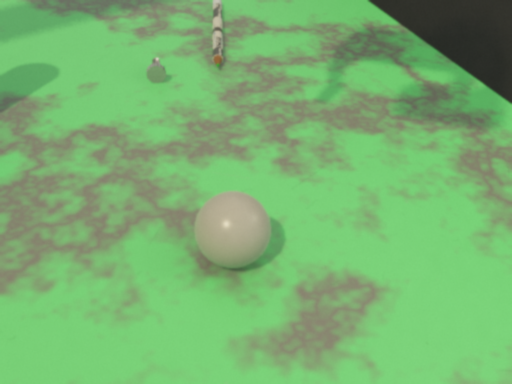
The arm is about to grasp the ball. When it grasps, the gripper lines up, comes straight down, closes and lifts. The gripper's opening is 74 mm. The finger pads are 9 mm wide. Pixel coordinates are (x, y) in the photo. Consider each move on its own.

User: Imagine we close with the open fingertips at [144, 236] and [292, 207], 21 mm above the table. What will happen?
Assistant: It's held firmly, and lifts cleanly.

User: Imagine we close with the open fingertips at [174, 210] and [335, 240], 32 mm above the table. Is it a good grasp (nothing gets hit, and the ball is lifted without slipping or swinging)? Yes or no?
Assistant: No

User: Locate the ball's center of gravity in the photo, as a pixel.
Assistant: [232, 229]
